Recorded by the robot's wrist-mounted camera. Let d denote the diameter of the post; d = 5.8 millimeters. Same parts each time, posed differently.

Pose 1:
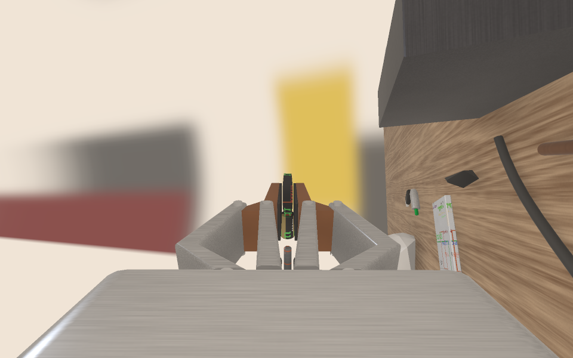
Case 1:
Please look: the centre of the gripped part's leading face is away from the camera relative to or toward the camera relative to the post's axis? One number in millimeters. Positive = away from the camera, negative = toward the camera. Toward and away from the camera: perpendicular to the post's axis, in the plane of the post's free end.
0
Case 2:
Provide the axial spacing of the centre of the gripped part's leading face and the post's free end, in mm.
10 mm

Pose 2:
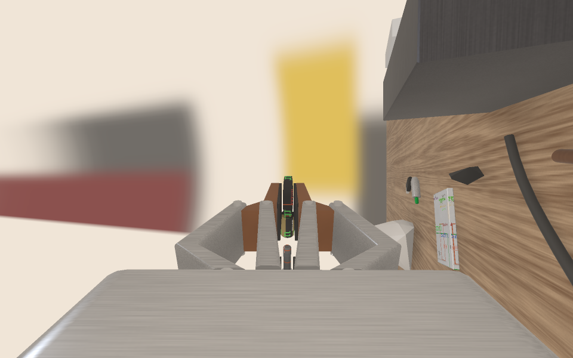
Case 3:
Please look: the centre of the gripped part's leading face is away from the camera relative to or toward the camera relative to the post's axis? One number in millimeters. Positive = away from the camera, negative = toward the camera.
5
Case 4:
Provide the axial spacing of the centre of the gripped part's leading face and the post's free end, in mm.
7 mm
